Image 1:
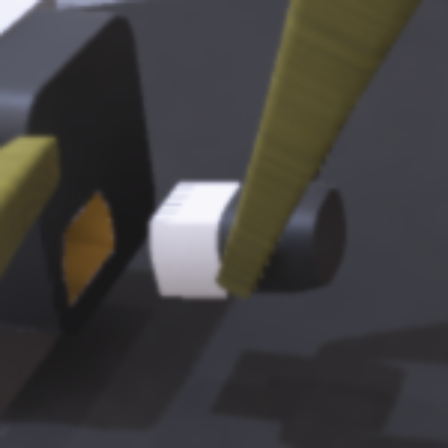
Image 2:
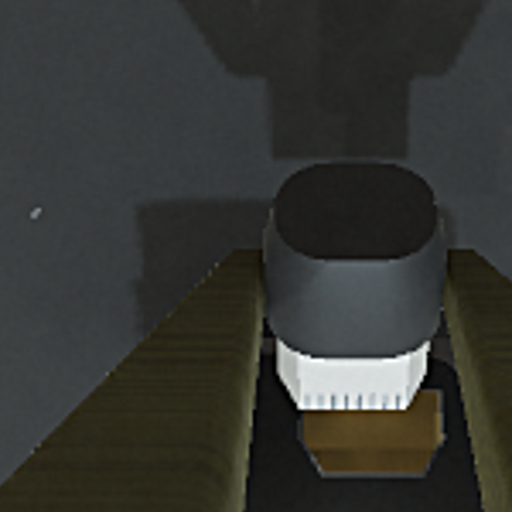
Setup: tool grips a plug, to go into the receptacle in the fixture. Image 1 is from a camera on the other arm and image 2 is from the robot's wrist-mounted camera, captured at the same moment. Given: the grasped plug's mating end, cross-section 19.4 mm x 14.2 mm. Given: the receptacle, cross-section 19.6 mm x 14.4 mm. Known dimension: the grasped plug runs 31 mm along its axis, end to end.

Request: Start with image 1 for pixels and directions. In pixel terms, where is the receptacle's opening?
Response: (87, 243)
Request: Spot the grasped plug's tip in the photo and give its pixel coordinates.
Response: (172, 234)
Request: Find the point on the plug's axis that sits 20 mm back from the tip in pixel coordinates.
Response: (272, 235)
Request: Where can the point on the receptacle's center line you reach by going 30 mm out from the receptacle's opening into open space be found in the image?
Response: (238, 259)
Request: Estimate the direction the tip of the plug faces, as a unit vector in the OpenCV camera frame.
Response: [-0.96, 0.02, 0.26]
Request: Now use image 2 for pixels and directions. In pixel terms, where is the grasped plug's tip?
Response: (352, 366)
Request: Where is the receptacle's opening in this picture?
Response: (371, 430)
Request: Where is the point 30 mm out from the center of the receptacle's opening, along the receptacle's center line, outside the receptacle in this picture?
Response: (377, 282)
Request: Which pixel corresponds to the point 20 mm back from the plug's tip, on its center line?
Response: (354, 271)
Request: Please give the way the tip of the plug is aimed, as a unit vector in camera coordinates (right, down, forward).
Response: [0.00, 0.67, 0.75]
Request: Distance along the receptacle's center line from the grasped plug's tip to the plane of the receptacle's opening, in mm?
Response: 16.0 mm
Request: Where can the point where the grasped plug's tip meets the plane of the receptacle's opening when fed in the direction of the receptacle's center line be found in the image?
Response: (350, 440)
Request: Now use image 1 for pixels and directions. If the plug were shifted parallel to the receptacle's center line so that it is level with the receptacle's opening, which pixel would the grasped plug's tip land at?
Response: (93, 226)
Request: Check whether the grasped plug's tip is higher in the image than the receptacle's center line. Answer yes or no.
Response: Yes
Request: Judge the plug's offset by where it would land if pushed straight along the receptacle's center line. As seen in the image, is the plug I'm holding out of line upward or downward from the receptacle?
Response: upward
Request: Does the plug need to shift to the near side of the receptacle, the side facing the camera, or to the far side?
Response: near
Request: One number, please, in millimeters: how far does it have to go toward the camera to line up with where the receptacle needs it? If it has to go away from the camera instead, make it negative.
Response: +1.5 mm
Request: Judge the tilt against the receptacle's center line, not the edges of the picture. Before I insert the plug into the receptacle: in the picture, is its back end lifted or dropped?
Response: Lifted
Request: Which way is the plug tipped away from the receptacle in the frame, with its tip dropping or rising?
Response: dropping
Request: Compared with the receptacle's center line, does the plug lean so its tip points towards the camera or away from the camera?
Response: Away
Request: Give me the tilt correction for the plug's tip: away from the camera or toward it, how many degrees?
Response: Toward the camera, 3°
